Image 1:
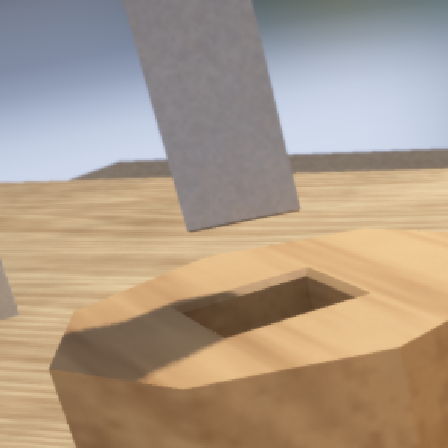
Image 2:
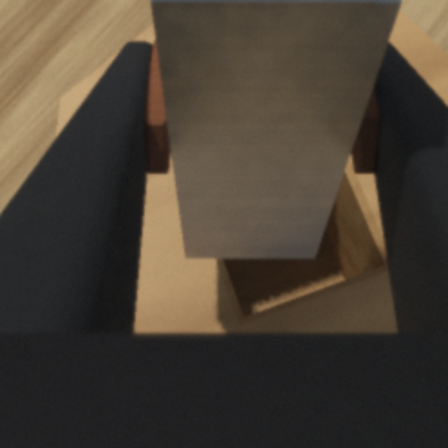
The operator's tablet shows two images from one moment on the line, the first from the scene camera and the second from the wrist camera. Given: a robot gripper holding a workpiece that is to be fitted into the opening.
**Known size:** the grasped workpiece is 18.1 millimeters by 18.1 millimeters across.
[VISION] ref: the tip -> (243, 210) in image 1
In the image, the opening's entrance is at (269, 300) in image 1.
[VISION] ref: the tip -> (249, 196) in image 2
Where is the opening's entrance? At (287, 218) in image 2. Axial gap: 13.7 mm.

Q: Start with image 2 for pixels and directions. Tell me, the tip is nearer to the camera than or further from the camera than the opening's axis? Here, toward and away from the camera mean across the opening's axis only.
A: nearer
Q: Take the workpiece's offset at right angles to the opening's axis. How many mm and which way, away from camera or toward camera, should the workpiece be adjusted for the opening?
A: 1.6 mm away from the camera.
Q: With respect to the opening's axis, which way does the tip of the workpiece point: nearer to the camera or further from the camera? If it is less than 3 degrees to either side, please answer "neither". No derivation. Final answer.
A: neither
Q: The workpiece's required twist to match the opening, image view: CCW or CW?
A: CCW
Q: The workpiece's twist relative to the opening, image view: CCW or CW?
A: CW
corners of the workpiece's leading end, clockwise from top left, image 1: (191, 209), (292, 190), (298, 211), (190, 232)
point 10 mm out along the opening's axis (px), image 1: (254, 240)
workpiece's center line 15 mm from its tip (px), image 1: (219, 116)
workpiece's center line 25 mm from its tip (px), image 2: (254, 136)
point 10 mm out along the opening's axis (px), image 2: (291, 200)
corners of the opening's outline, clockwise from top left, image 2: (192, 176), (328, 129), (386, 263), (244, 315)
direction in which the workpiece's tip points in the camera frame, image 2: [-0.01, 0.40, 0.92]
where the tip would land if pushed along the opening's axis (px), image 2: (247, 222)
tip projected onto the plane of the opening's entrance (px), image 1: (263, 291)
